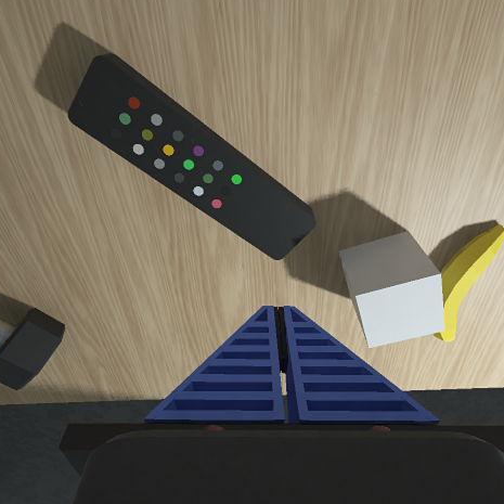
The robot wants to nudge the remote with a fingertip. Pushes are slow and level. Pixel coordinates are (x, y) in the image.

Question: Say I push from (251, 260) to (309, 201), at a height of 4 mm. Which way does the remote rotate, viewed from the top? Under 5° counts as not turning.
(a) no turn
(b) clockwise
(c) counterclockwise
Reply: c
